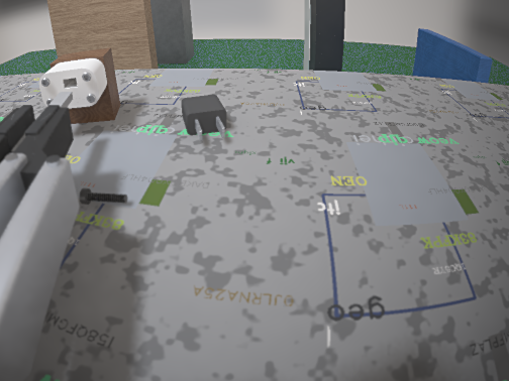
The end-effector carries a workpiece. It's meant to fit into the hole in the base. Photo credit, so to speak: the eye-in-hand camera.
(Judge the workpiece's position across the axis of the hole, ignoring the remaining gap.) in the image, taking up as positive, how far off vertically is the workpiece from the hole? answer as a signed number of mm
-4.3 mm
